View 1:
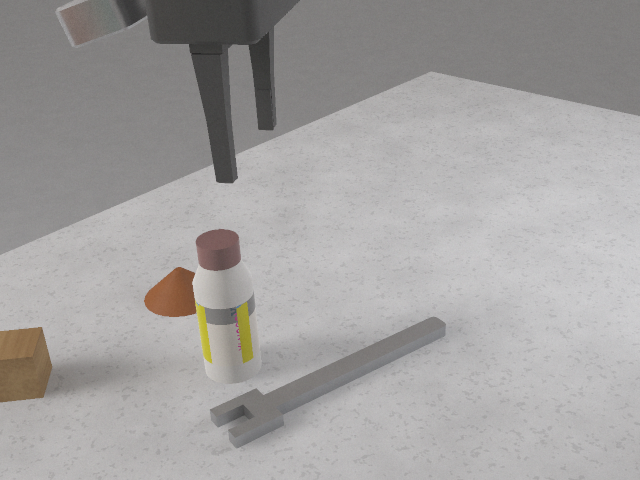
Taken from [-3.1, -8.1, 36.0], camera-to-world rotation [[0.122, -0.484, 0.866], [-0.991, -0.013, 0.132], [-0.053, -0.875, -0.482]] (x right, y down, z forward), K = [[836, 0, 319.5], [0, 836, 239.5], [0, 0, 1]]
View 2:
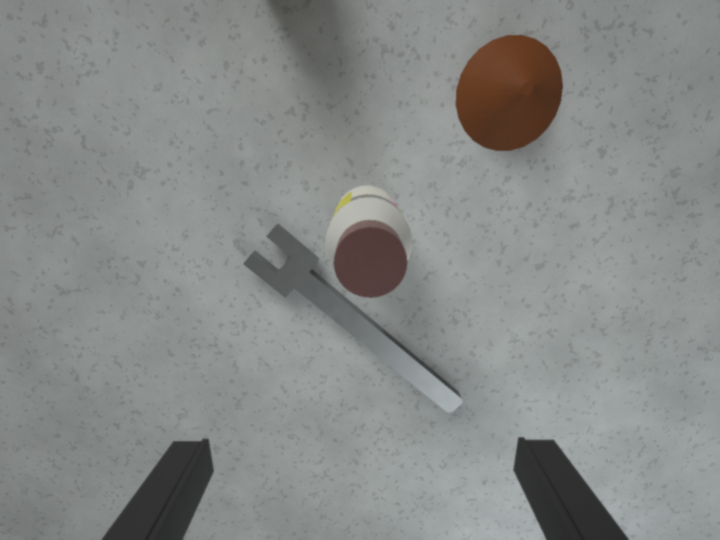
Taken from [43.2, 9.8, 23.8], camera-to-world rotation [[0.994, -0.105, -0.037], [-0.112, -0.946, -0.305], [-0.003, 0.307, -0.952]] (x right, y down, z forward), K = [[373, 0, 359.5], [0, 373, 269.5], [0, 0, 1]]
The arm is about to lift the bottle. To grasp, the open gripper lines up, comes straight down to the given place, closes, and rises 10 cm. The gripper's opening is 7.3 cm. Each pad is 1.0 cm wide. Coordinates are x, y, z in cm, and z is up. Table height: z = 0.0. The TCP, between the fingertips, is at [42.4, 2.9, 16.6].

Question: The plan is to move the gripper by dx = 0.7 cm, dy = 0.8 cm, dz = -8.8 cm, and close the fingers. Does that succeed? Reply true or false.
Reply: false

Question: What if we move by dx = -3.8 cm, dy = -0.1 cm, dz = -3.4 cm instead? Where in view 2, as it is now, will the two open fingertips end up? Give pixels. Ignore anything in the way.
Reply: [141, 386] and [359, 385]

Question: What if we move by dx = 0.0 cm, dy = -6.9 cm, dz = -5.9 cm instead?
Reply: [297, 474] and [461, 473]

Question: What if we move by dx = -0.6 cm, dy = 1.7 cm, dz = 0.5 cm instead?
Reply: [157, 409] and [495, 407]

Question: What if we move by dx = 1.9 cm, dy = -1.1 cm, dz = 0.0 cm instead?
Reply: [296, 482] and [590, 481]

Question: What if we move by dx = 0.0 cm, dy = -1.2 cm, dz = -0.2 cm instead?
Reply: [226, 485] and [510, 484]

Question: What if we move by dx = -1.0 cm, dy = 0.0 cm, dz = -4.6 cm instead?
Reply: [234, 356] and [437, 355]

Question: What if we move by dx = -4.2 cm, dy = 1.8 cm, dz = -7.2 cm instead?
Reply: [168, 293] and [344, 292]
